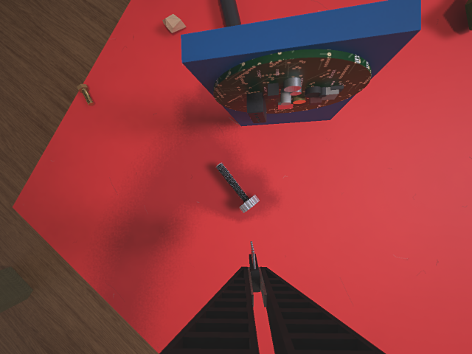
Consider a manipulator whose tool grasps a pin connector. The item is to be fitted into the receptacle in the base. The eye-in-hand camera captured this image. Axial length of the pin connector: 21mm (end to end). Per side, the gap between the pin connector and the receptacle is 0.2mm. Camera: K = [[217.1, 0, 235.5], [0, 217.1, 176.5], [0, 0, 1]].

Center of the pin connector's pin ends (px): x=252, y=246
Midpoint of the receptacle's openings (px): x=257, y=118
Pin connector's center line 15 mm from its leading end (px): x=254, y=271
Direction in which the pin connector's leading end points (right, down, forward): [-0.08, -0.99, -0.06]
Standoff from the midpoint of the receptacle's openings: 74.0 mm
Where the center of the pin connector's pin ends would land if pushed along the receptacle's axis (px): x=249, y=119

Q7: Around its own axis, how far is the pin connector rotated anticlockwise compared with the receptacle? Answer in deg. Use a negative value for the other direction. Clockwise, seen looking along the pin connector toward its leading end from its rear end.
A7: -11

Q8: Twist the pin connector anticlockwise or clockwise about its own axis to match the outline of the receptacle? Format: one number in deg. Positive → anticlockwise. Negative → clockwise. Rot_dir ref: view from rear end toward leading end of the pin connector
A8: +11

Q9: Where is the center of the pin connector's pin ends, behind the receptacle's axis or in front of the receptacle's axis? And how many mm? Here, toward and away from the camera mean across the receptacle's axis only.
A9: Unclear from this view: probably between 2.0 mm in front and 9.0 mm behind. I'd look again from closer, or from another side.

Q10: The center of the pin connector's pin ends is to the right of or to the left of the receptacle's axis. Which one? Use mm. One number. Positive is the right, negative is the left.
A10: -4.9

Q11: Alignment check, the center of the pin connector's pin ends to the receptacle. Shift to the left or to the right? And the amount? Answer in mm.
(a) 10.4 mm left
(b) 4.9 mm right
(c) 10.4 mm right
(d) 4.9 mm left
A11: b
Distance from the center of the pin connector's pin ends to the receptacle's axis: 5.0 mm
